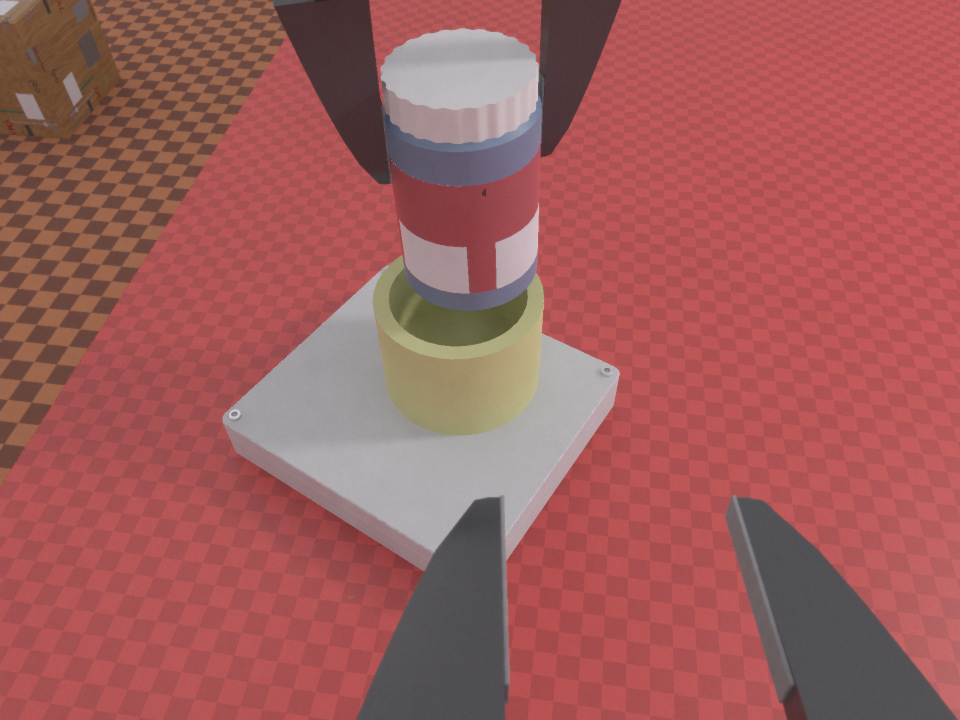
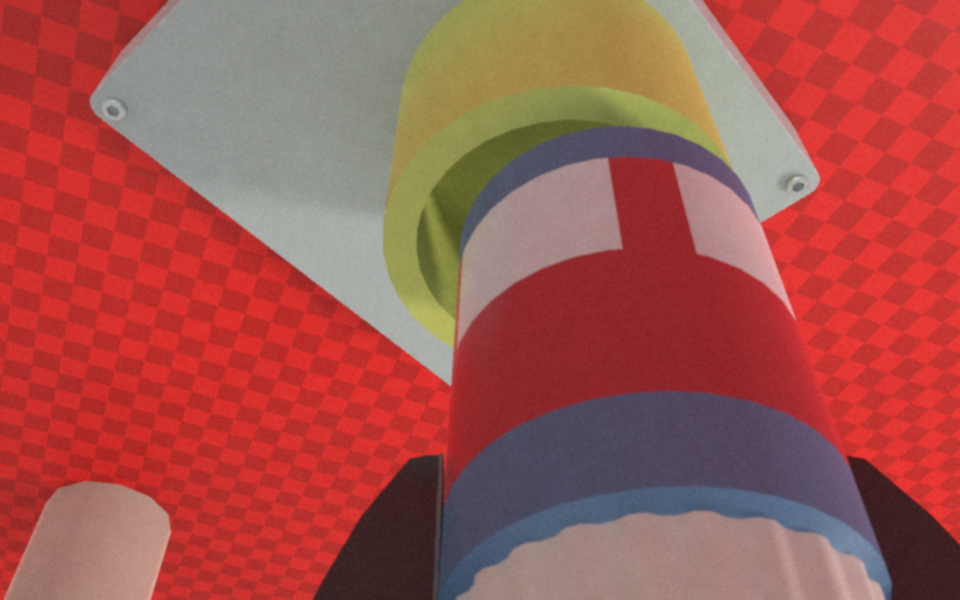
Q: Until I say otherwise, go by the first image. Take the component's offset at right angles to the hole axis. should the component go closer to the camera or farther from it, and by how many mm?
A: closer to the camera, 7.6 mm
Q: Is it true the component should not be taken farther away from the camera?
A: Yes
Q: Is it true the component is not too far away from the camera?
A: No
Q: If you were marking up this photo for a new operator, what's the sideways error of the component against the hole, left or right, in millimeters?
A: Right, 5.6 mm
